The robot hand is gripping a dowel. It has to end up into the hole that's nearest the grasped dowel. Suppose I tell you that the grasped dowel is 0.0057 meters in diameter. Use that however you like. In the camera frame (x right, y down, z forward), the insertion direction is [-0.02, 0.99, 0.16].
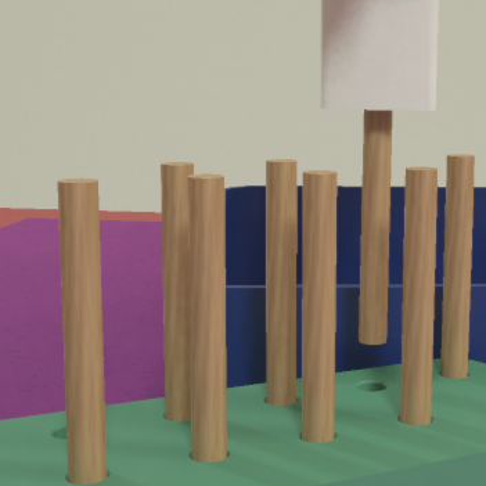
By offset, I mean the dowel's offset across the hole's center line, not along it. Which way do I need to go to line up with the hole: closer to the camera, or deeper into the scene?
Closer to the camera.

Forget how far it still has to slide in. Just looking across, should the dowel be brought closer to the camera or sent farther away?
closer

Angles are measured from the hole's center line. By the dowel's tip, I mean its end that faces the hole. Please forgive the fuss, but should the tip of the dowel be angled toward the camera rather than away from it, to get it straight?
No

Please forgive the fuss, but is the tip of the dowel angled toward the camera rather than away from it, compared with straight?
Yes
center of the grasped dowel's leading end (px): (372, 341)
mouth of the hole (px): (371, 385)
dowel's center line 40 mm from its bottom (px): (377, 146)
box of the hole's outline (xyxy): [357, 380, 386, 390]
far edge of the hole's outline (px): (371, 380)
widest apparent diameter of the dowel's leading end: 28 px
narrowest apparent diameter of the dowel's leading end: 7 px
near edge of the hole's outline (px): (371, 390)
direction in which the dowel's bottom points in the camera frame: [-0.03, 0.99, 0.12]
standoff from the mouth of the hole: 8.5 mm
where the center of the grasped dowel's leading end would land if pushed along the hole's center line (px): (371, 380)
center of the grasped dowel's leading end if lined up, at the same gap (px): (372, 345)
